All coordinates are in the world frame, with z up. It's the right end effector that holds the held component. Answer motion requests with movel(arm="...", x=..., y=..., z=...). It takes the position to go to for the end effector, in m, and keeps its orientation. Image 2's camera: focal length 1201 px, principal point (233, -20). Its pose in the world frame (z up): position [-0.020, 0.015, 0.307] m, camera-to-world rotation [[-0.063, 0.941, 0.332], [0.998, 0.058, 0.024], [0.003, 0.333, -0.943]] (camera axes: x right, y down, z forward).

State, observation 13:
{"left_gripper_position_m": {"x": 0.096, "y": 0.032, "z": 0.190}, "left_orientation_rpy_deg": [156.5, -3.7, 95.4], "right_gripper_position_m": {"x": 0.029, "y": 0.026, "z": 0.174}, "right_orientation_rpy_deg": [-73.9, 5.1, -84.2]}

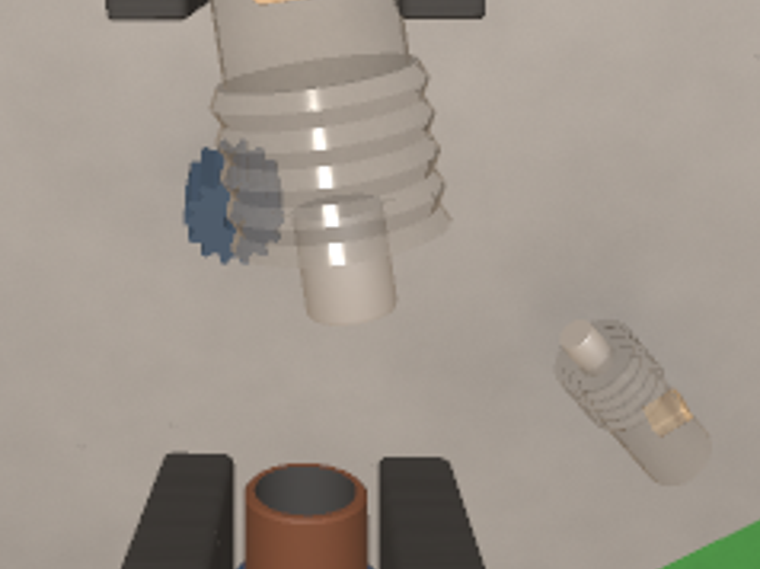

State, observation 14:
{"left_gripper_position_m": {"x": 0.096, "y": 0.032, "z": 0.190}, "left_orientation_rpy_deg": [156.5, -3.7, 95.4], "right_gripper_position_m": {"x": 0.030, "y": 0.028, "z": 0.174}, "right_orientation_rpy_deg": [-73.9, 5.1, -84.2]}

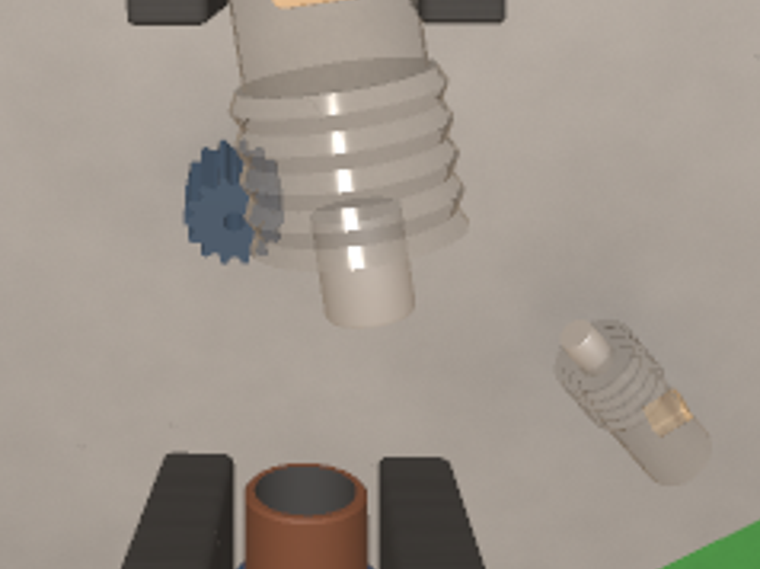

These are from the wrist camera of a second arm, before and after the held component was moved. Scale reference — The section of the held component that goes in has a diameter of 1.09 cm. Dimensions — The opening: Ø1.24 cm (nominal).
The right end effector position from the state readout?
{"x": 0.030, "y": 0.028, "z": 0.174}

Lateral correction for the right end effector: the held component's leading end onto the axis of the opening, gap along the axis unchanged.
movel(arm="right", x=0.031, y=0.020, z=0.173)
